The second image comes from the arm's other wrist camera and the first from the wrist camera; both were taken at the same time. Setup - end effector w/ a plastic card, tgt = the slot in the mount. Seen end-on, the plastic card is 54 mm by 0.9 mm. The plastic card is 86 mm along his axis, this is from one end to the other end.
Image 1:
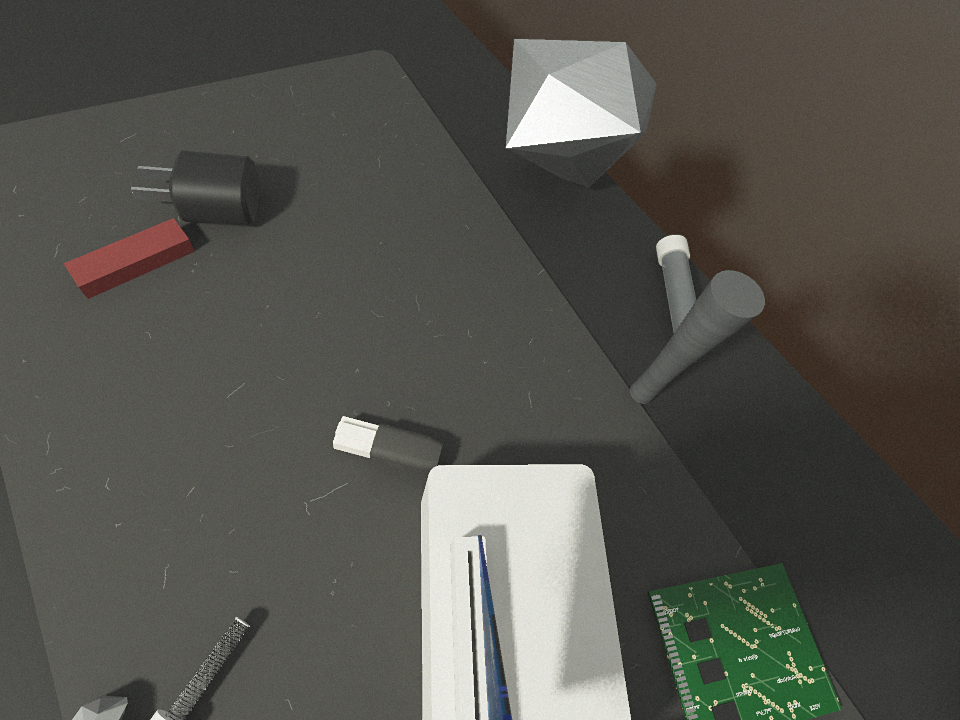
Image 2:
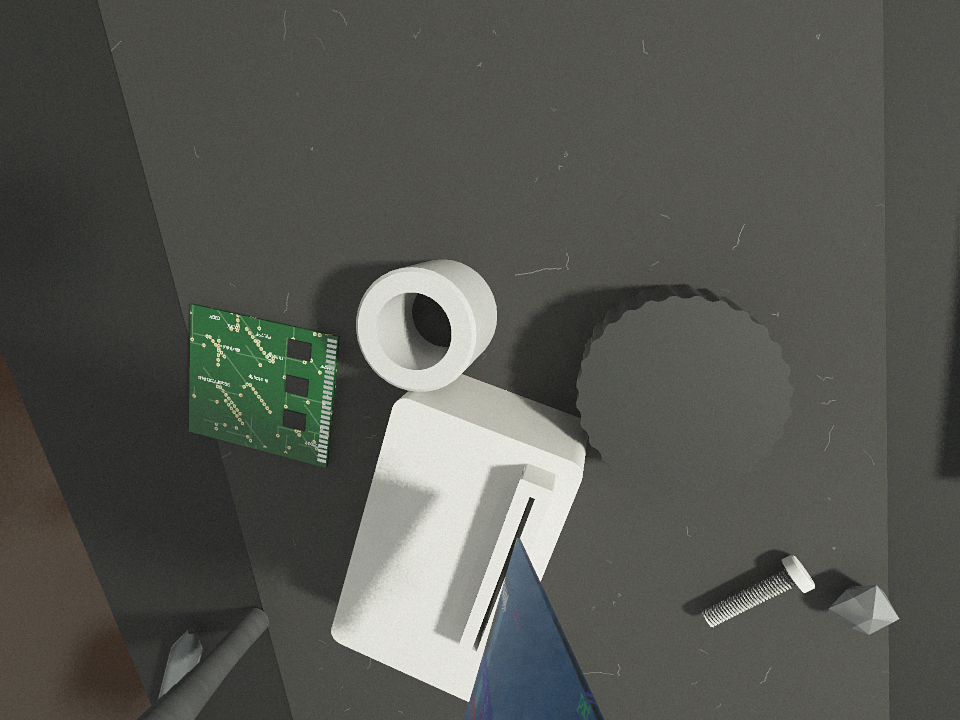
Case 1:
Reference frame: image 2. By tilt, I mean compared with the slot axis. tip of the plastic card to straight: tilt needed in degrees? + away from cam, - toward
-22.5°
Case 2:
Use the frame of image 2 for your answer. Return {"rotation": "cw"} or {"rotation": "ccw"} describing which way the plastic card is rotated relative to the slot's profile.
{"rotation": "ccw"}
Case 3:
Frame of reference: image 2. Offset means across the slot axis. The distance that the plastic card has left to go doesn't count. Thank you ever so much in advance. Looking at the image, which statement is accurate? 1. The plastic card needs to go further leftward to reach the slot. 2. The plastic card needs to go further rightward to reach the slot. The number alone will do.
1
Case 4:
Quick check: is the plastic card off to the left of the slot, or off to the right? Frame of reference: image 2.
It's off to the right.
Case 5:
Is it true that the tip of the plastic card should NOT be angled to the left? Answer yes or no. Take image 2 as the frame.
yes
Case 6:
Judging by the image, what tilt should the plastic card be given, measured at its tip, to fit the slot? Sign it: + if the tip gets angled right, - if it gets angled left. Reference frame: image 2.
9.0°
